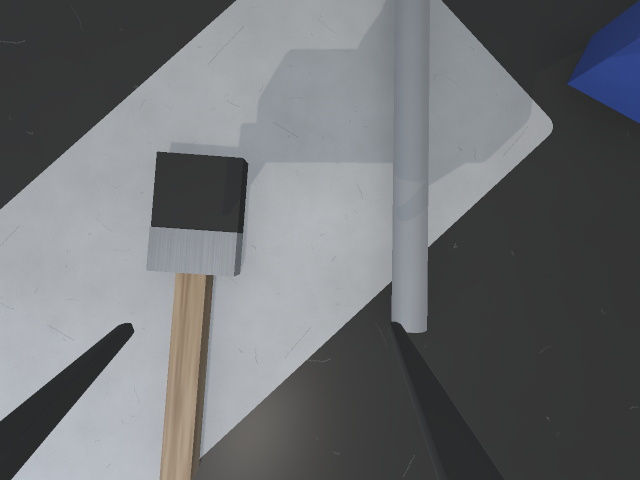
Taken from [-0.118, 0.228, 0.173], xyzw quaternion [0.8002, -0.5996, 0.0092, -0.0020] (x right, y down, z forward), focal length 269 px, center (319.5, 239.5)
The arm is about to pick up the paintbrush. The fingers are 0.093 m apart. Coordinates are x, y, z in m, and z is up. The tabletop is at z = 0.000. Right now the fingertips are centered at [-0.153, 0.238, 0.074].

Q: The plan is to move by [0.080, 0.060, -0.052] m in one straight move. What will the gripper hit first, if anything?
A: Nothing
